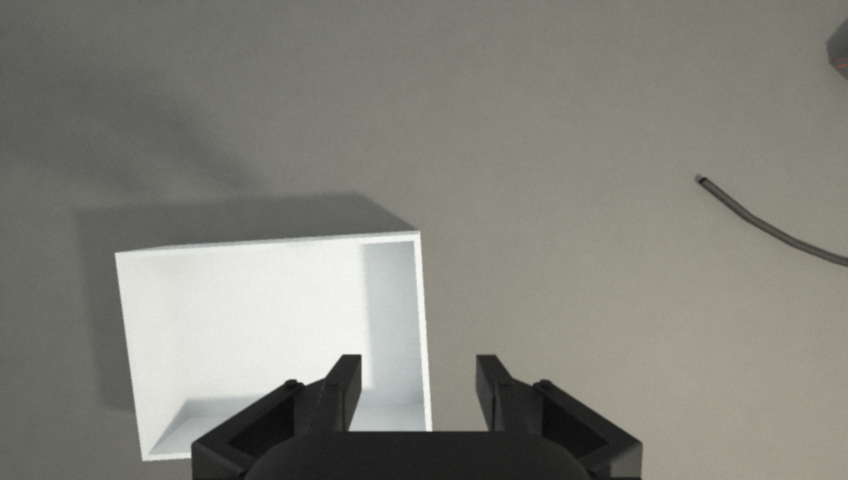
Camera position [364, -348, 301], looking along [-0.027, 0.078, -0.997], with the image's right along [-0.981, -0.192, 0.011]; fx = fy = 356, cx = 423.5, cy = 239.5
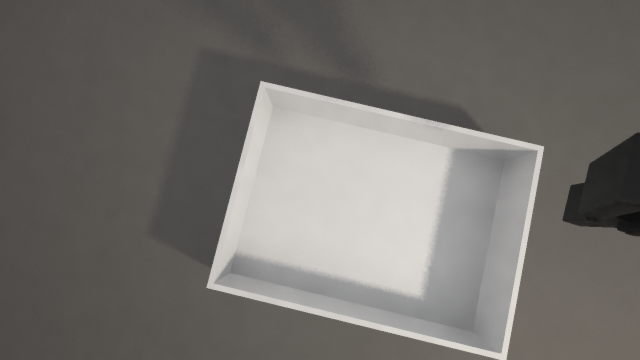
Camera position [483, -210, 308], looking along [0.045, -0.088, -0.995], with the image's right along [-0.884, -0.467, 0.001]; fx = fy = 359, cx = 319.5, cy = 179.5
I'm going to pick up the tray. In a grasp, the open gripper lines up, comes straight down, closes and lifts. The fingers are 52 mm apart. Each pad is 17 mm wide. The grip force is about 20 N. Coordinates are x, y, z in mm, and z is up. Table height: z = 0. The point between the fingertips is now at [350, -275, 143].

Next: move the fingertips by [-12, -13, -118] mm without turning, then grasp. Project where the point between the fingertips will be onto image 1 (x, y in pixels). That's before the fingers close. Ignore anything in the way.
[437, 292]

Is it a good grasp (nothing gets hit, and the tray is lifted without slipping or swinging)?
Yes
